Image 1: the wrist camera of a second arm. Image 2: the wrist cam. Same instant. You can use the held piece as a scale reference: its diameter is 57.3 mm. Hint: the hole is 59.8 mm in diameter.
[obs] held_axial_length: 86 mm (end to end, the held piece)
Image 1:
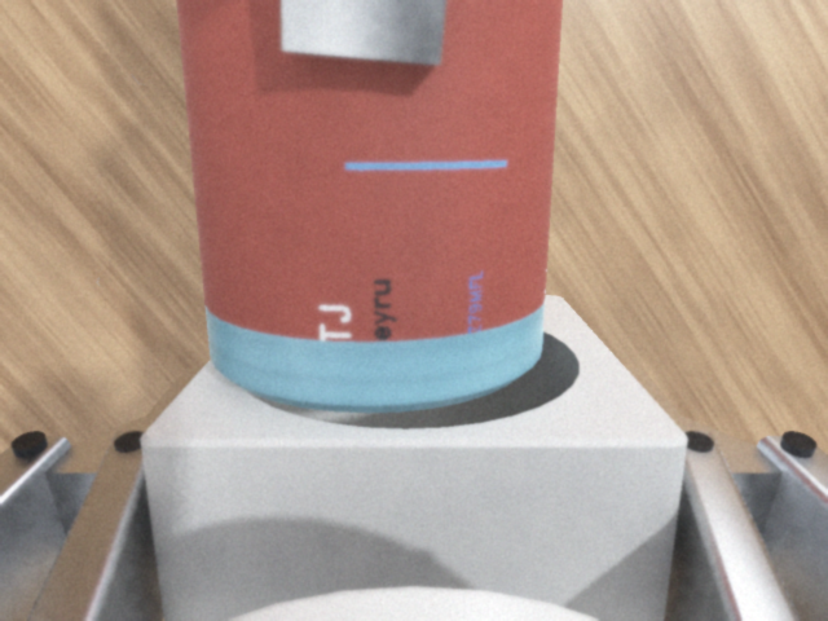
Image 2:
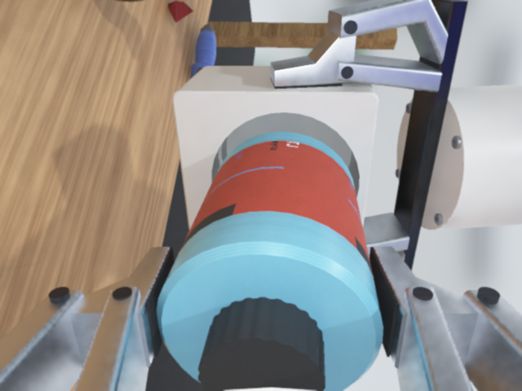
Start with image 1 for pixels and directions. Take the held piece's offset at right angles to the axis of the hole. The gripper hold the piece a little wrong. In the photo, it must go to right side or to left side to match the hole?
Right side

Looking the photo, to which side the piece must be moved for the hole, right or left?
Right

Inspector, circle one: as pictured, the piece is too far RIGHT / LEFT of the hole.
Left
